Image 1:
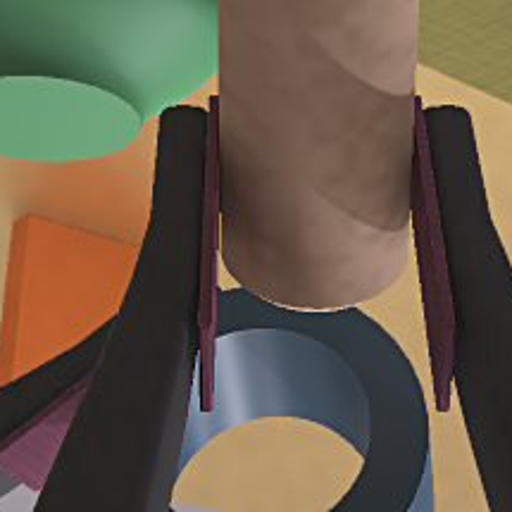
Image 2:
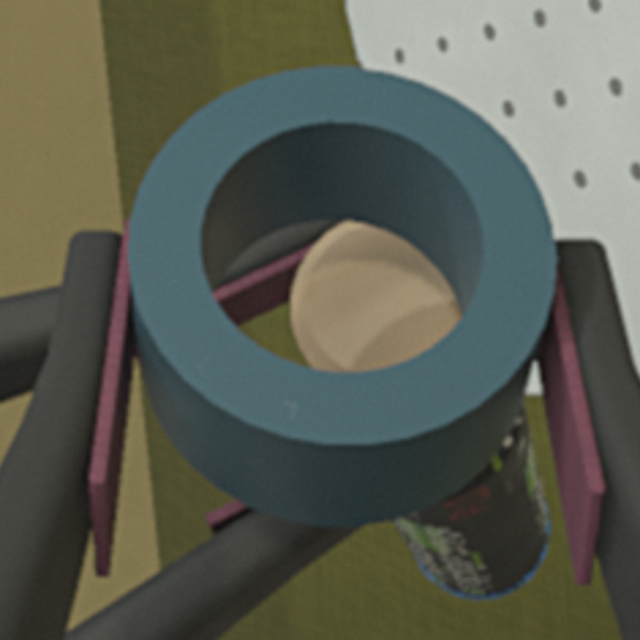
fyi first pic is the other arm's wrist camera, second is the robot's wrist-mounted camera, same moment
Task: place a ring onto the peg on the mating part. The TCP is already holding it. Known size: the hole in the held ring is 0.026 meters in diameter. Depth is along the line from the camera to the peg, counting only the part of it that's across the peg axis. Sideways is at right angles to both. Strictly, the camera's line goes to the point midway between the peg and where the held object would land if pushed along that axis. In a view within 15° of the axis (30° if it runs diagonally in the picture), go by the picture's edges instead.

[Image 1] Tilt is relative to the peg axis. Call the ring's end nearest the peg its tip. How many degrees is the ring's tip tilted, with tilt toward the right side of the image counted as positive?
-6°

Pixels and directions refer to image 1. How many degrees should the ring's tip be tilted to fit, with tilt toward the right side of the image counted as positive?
6°

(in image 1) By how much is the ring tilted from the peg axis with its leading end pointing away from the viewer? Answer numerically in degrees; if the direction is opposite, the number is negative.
-15

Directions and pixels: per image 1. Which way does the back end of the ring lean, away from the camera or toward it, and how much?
Away from the camera, 15 degrees.

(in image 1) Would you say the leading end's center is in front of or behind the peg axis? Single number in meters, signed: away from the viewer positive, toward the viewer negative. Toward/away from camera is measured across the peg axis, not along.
-0.0065

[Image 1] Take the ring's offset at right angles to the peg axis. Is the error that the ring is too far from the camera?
No

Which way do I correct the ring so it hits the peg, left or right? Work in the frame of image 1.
right

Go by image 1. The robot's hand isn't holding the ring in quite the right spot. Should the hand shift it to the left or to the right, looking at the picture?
It should shift it to the right.
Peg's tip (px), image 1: [313, 261]
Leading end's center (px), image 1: [256, 426]
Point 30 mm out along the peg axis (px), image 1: [310, 468]
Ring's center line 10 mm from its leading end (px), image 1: [265, 475]
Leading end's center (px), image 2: [334, 334]
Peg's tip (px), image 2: [382, 298]
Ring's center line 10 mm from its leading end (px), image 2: [338, 284]
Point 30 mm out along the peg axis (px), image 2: [344, 209]
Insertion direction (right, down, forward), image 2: [0.18, 0.48, 0.86]
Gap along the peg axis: 0.0178 m
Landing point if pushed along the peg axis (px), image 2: [358, 377]
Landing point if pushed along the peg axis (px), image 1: [256, 298]

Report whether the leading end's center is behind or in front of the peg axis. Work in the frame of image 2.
In front

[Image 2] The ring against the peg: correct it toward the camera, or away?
away
